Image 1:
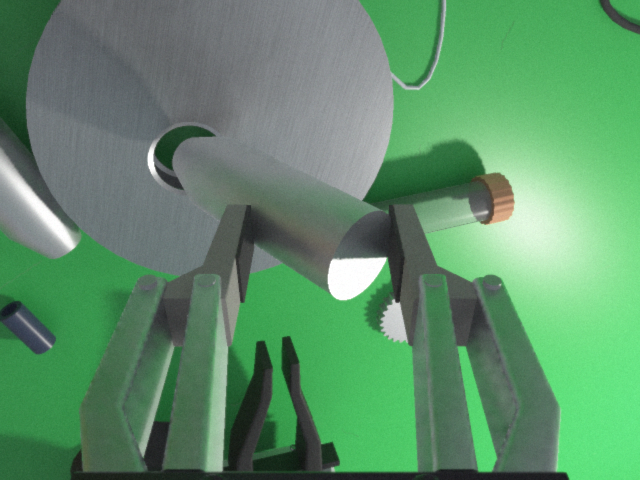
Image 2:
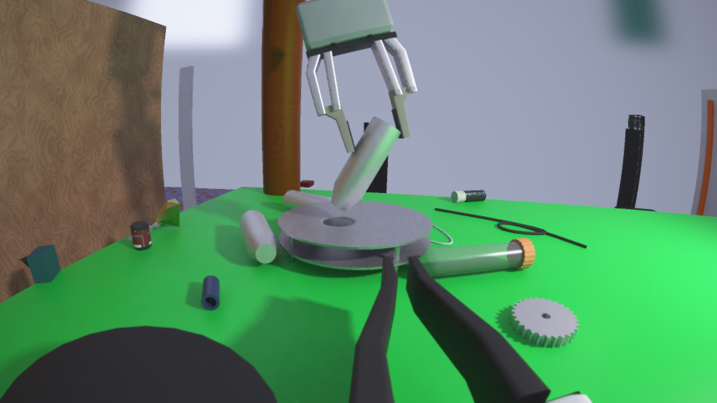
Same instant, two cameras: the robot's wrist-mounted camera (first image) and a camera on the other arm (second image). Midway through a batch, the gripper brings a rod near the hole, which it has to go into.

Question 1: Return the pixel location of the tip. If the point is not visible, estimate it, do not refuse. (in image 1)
(191, 159)
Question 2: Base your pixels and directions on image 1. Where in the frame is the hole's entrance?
(190, 160)
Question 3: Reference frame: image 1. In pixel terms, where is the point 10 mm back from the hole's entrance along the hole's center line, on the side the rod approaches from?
(192, 170)
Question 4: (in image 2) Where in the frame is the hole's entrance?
(338, 220)
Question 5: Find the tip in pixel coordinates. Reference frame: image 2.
(338, 206)
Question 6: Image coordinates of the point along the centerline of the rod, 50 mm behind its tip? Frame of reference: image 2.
(365, 161)
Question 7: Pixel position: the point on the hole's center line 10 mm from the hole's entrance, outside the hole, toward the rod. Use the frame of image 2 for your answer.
(338, 210)
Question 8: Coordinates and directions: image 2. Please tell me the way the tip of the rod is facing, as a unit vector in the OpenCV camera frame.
[-0.51, 0.84, 0.18]
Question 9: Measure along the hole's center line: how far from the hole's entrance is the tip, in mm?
12.9 mm
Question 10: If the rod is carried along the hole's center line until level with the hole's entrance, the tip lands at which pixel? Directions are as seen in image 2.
(338, 218)
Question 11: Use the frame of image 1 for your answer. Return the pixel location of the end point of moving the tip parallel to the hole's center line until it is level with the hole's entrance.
(189, 146)
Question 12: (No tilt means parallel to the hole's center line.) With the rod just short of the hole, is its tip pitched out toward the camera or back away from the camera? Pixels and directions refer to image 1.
Out toward the camera
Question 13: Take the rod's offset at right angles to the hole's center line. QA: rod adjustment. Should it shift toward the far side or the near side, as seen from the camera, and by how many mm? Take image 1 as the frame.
Far side, 6.6 mm
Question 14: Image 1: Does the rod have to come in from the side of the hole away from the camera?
No
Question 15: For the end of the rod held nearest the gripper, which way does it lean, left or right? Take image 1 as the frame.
right
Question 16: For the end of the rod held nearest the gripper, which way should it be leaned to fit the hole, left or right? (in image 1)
left
